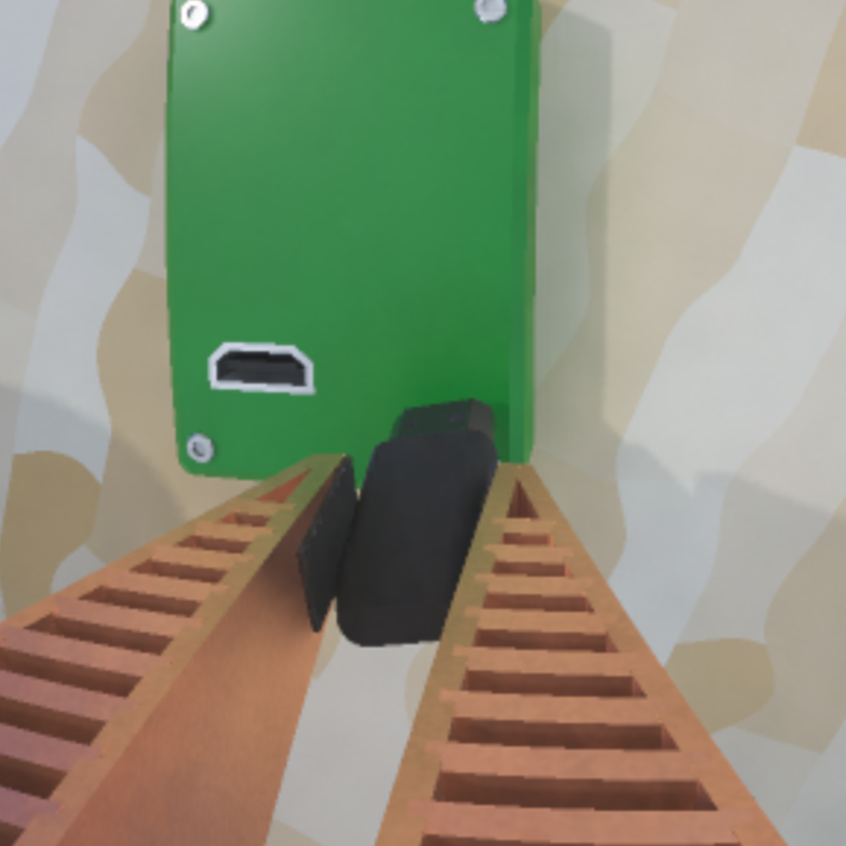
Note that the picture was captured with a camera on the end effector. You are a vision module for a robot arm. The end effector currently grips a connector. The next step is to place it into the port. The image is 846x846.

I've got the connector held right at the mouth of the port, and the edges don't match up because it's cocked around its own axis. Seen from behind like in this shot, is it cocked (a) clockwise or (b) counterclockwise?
b
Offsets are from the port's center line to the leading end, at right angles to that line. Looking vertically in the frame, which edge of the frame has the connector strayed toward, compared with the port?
The bottom edge
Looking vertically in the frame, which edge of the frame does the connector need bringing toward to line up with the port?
The top edge
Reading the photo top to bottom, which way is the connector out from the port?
Toward the bottom
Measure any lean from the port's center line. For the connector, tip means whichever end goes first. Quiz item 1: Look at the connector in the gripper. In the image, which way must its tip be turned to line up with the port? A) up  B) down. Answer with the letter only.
B
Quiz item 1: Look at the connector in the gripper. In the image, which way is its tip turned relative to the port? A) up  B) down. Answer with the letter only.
A
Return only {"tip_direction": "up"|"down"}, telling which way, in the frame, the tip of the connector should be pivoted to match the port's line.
{"tip_direction": "down"}
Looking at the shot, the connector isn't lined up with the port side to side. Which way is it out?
Right
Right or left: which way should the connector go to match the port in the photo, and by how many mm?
Left, 28 mm
